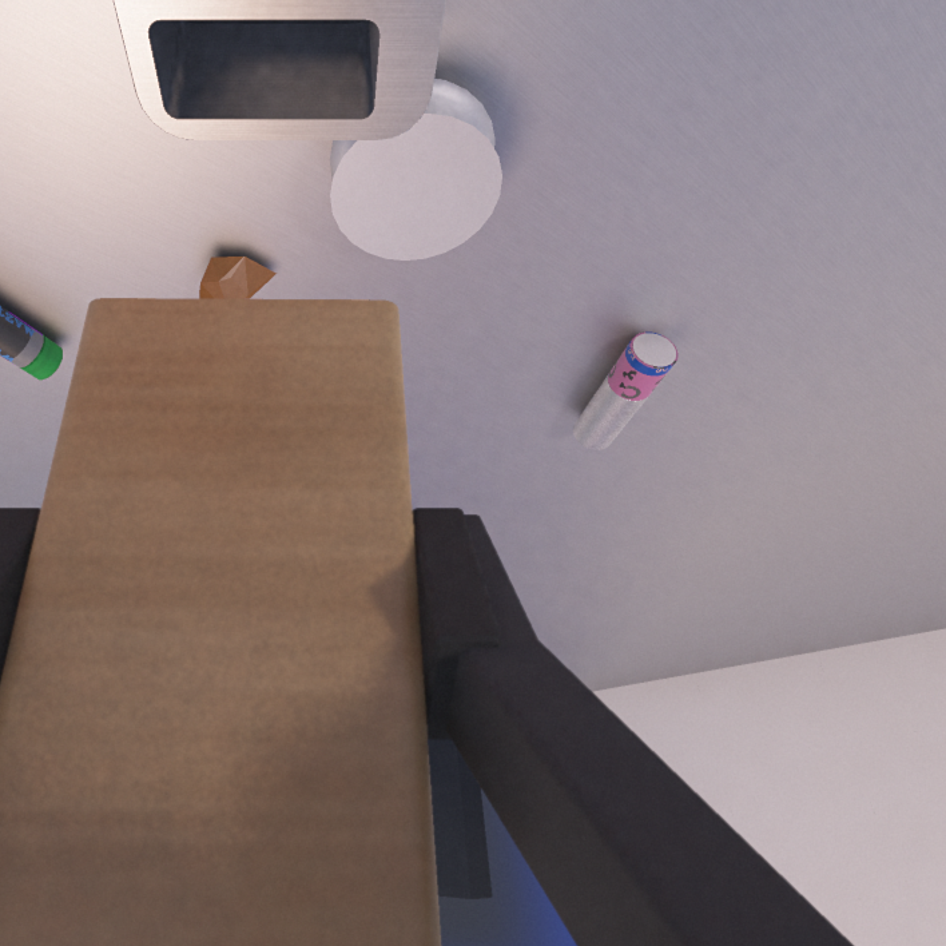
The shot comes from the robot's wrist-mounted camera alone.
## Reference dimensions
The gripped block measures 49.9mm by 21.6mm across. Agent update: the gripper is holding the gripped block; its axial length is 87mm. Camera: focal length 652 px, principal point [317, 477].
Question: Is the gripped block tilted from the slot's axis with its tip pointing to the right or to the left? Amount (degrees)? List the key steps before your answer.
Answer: Tip at [248, 341]
50 mm back along its center line: [226, 630]
If it were straight, that would be at [229, 630]
The difference has a component of 3.1 px to the left
At about 7.46 px/mm, that's 3.1 / 7.46 = 0.4 mm
Its tail end leans asin(0.4 / 50) = 0° that way
Answer: 0°

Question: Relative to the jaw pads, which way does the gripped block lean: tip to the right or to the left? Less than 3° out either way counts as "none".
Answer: none

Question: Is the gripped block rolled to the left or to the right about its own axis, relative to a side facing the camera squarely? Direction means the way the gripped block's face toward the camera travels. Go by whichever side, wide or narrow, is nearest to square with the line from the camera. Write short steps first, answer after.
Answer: Across its tip, its midline runs from [106, 340] to [390, 342]
Square to the camera, that would run from [102, 327] to [387, 355]
So it's rolled about 8° to the left
Answer: left

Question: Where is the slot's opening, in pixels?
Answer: [266, 72]

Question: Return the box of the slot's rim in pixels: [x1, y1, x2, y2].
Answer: [144, 19, 381, 119]

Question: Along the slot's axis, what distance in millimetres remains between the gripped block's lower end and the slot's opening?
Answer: 78.8 mm

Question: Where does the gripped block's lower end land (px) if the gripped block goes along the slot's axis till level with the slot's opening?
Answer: [265, 72]

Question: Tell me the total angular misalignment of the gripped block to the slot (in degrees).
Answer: 0
